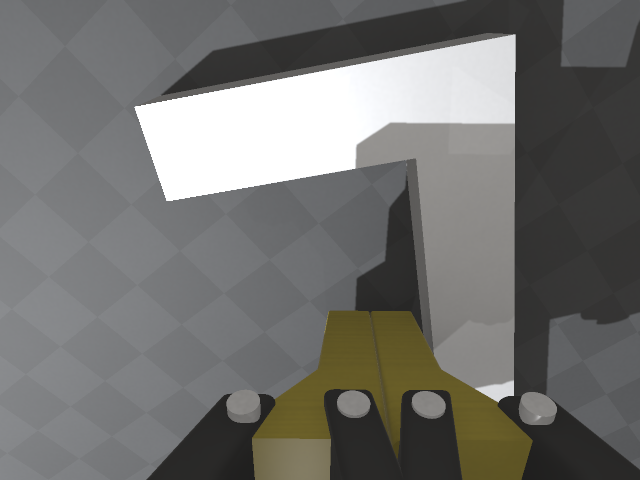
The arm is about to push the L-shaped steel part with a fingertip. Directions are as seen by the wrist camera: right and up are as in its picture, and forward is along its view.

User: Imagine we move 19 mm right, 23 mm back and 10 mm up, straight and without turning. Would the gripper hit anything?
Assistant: Yes.

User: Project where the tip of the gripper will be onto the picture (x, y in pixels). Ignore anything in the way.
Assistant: (508, 324)

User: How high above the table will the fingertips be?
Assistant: 23 mm

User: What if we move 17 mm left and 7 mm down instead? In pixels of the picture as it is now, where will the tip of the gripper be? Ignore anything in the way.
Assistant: (282, 387)

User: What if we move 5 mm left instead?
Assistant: (344, 354)
